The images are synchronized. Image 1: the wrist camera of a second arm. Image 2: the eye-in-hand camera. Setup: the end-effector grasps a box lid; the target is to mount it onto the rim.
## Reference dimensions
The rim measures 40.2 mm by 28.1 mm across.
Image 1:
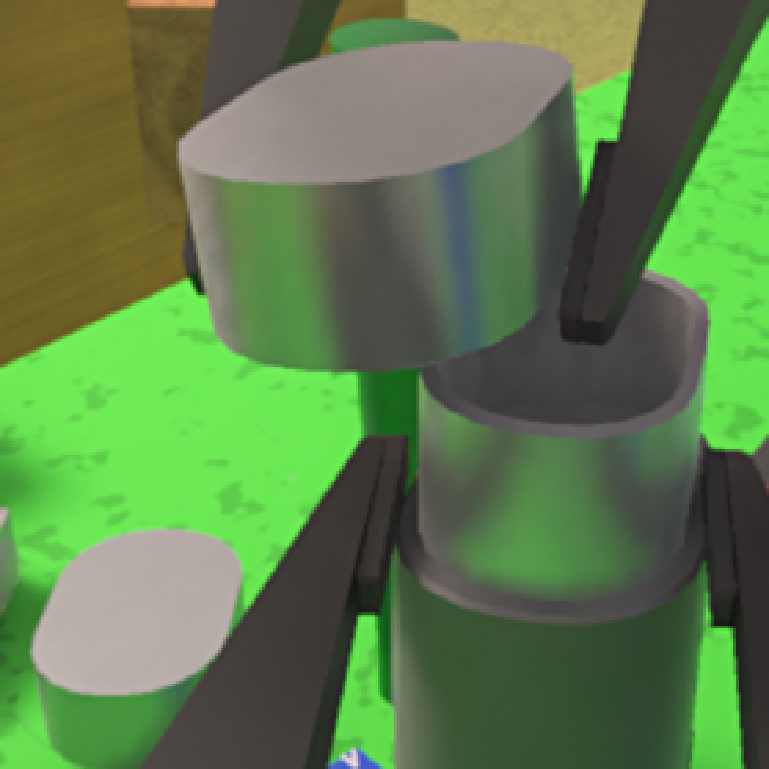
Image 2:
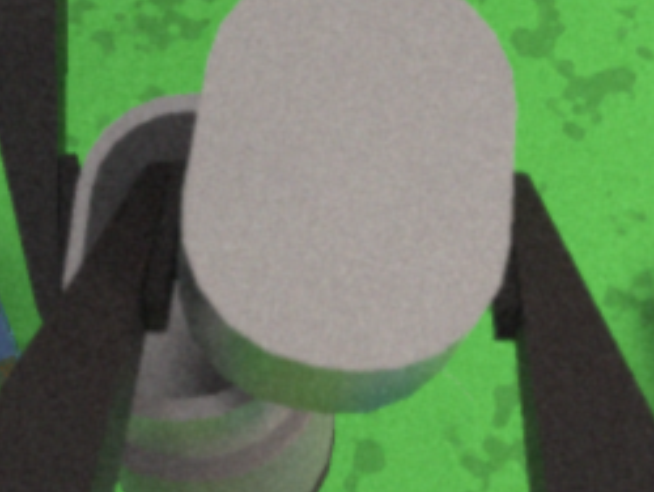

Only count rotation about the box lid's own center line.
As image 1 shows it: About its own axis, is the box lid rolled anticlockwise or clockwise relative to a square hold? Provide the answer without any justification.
Clockwise

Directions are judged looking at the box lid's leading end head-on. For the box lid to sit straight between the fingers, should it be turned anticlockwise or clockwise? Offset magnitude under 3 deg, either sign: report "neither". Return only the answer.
Clockwise

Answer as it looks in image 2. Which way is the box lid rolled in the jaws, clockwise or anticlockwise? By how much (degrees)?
Clockwise, 4 deg
